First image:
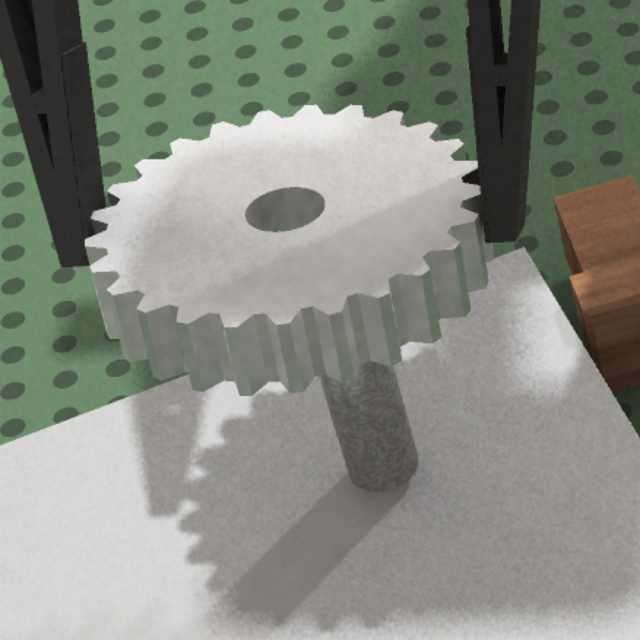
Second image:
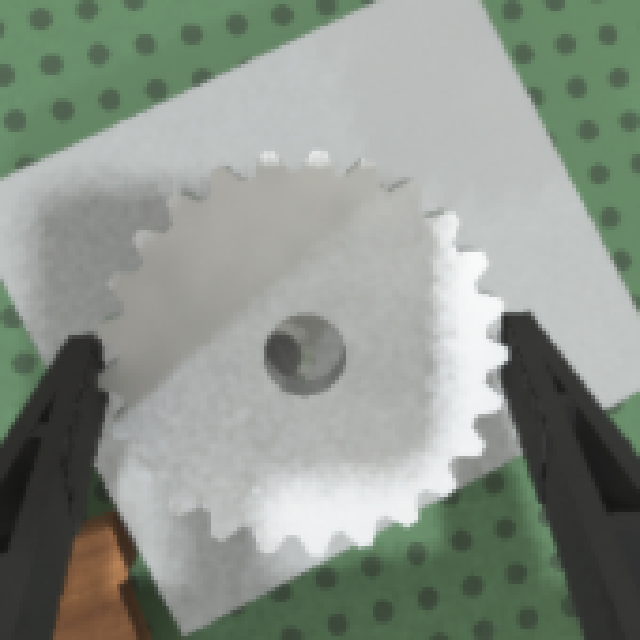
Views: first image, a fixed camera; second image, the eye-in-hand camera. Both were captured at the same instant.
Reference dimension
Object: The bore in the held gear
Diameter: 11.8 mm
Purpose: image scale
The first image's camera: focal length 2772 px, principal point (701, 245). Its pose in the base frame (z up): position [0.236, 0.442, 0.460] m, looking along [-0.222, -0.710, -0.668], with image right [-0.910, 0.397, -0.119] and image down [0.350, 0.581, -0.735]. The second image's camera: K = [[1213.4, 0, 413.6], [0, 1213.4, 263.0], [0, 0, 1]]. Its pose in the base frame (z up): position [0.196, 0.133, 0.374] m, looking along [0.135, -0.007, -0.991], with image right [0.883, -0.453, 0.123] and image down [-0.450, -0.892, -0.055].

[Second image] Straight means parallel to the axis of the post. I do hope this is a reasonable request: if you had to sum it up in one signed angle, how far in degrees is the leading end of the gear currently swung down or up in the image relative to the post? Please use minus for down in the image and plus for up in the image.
+8°

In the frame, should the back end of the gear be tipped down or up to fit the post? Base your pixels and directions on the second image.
up

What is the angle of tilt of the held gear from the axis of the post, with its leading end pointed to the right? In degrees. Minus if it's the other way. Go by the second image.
1

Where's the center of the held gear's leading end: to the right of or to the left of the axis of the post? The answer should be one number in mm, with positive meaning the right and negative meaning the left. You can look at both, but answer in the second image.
3.8

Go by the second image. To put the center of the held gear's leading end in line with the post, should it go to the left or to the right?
Left
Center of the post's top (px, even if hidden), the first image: (335, 299)
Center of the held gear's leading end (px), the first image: (298, 275)
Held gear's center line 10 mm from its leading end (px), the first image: (287, 219)
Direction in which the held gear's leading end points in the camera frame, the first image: [0.08, 0.82, 0.56]
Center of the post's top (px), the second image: (278, 356)
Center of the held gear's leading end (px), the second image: (304, 343)
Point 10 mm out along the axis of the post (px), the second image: (279, 357)
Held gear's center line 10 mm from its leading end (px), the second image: (305, 353)
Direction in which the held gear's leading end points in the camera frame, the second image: [-0.10, -0.09, 0.99]
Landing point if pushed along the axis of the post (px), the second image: (303, 342)
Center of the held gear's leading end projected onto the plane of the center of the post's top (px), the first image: (308, 309)
